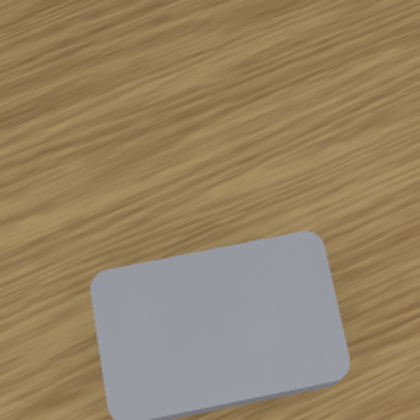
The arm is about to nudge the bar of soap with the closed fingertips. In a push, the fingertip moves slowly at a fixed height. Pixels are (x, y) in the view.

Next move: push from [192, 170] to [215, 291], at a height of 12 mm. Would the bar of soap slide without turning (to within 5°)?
Yes.
